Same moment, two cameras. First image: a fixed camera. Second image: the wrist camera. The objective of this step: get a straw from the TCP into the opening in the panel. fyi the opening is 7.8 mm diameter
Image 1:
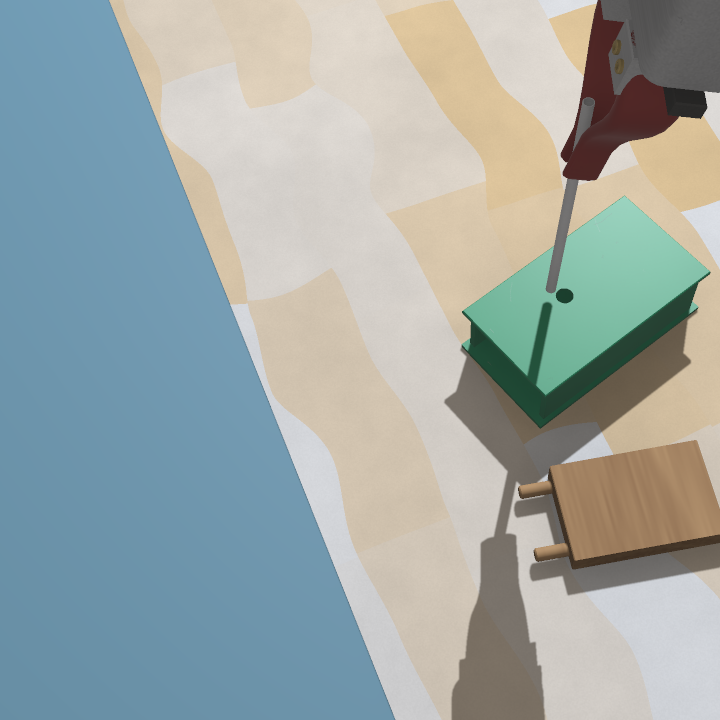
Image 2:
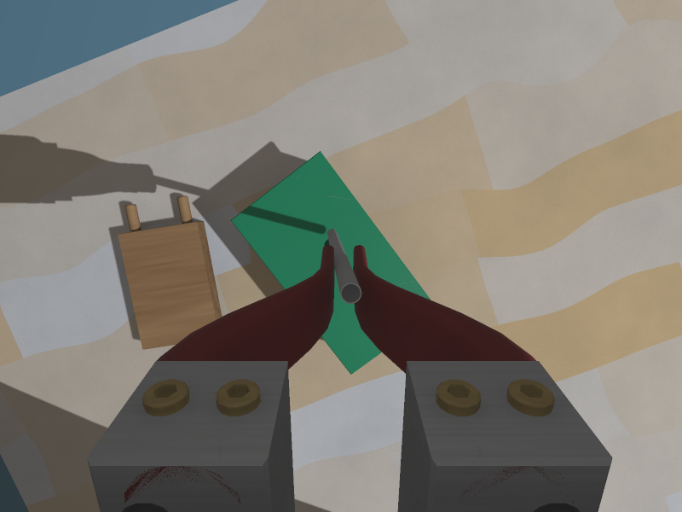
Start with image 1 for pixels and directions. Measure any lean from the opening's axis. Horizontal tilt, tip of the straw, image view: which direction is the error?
Left

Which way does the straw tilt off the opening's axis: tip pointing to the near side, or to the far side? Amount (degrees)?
4° to the near side
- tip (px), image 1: (550, 289)
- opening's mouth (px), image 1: (564, 295)
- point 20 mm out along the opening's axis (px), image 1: (568, 271)
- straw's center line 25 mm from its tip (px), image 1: (557, 254)
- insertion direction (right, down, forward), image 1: [0.06, 0.48, 0.88]
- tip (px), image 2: (332, 233)
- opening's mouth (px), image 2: (332, 246)
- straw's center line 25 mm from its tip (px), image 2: (334, 239)
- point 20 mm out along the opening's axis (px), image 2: (331, 250)
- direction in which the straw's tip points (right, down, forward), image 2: [-0.05, -0.16, 0.99]
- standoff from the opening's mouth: 5.8 mm
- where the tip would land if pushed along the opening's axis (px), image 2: (332, 232)
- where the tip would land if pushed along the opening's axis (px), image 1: (549, 296)

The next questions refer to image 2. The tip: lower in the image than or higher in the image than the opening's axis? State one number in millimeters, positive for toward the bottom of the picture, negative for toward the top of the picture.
-6.5

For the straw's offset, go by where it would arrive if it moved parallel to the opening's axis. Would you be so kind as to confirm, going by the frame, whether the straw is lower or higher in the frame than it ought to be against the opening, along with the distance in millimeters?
Higher, 6.5 mm
